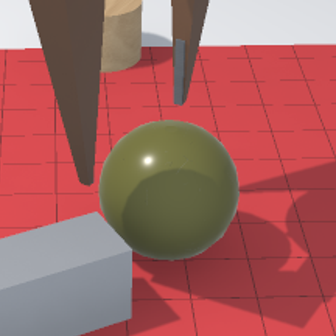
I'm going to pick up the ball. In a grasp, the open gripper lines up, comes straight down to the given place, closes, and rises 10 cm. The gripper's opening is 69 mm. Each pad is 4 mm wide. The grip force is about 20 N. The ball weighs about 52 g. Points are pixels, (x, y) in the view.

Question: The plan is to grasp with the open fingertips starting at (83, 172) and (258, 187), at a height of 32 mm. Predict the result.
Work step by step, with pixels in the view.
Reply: Way in: clear.
The fingers overlap it by 23 mm from their tips.
Width at the pads: 53 mm
Once gripped, the pads press on it about 10° from head-on.
Weight: about 52 g
Center of mass: (168, 190), 1 mm horizontally from the middle of where it's gripped
The pads can hold that.
Answer: It's held firmly, and lifts cleanly.
